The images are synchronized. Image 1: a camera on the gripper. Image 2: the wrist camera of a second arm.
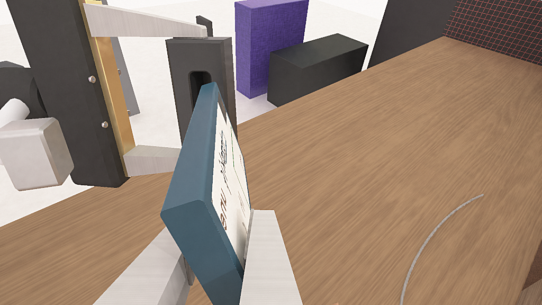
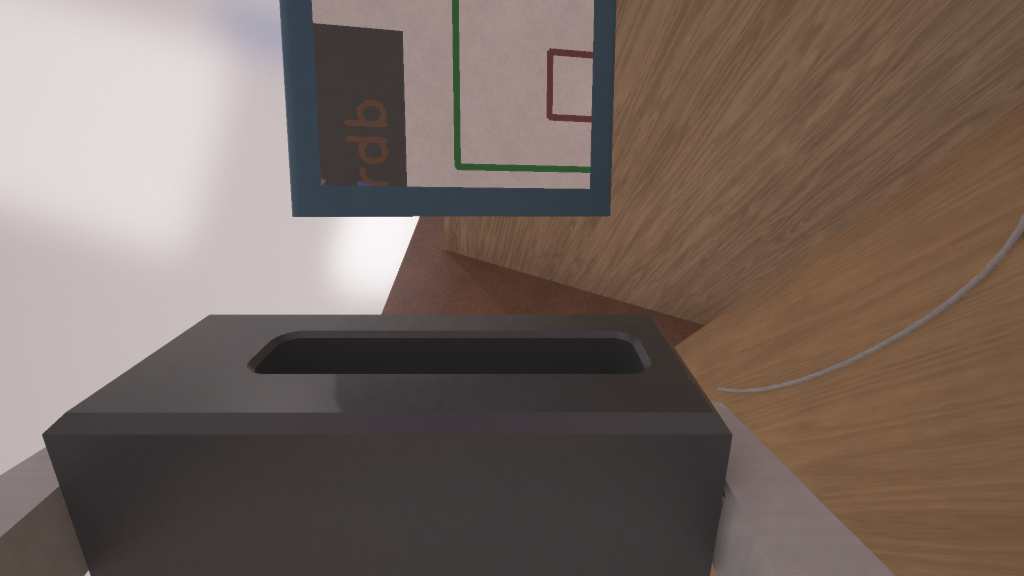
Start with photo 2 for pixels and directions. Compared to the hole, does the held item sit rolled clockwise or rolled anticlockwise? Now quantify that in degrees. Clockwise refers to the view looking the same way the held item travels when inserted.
Anticlockwise, 15°
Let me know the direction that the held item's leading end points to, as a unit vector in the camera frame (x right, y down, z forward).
[0.00, 0.99, 0.15]
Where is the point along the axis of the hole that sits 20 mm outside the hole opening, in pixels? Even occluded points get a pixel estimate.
(447, 228)
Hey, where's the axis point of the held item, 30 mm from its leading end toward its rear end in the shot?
(458, 41)
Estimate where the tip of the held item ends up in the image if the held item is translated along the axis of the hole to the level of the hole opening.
(463, 310)
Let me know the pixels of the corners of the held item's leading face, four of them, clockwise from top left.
(290, 217), (299, 216), (592, 215), (613, 216)
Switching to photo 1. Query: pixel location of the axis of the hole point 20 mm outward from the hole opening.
(196, 125)
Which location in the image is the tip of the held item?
(223, 125)
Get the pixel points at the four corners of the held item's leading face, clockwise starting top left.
(200, 85), (215, 81), (244, 159), (231, 163)
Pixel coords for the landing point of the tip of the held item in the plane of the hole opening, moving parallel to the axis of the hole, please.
(228, 116)
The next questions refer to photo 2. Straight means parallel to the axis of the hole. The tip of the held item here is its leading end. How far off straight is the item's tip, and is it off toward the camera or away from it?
10°, toward the camera
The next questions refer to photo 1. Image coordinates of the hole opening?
(203, 115)
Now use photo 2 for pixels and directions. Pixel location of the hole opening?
(452, 350)
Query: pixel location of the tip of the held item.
(460, 216)
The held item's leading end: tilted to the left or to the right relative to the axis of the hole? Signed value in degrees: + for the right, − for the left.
-1
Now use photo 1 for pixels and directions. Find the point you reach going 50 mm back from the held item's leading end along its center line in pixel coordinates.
(224, 161)
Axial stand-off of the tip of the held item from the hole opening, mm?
18.4 mm
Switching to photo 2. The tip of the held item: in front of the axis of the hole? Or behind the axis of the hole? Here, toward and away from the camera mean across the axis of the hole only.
Behind
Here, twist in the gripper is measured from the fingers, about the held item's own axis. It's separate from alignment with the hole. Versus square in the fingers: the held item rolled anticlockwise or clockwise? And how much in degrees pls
Anticlockwise, 15°
